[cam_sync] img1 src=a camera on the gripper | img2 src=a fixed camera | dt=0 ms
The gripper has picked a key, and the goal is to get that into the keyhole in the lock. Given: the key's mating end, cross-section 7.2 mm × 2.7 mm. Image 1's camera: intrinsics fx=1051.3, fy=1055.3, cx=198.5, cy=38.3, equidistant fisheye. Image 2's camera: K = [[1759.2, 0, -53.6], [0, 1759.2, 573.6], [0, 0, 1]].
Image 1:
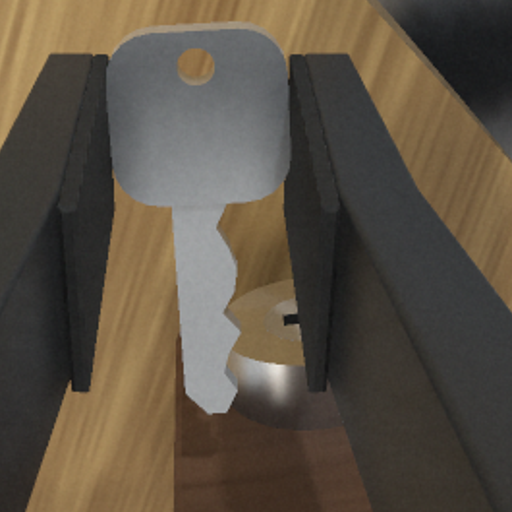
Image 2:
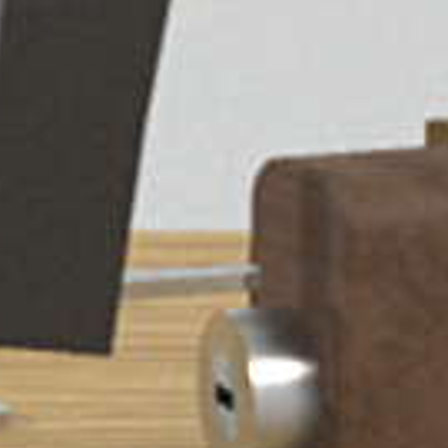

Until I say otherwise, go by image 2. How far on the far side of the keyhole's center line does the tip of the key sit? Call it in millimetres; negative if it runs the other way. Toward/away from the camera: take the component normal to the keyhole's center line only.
-18.0

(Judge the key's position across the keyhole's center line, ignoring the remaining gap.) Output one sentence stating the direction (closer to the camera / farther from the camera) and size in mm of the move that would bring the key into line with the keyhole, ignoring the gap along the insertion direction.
Move it 18.0 mm farther from the camera.

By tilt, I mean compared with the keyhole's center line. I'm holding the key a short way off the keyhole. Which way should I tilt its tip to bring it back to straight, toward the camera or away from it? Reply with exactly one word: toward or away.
away

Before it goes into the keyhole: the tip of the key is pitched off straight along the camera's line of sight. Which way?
Toward the lens
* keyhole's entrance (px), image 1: (310,317)
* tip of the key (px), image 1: (217,407)
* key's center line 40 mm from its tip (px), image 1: (197,85)
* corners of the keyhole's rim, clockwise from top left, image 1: (282,315), (336,308), (339,318), (284,325)
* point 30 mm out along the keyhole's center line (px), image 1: (290,109)
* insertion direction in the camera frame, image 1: [0.12, 0.97, 0.21]
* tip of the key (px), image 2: (257,276)
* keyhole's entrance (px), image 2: (224,397)
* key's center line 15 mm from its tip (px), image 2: (151,283)
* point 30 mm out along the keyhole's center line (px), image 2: (30,416)
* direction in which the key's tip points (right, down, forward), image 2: [0.99, -0.09, 0.11]
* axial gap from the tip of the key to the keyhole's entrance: 0.2 mm
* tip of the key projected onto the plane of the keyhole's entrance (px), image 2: (258,276)
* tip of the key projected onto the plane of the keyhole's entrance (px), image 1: (217,408)

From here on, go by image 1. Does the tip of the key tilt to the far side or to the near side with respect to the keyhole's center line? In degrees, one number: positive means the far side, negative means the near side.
0
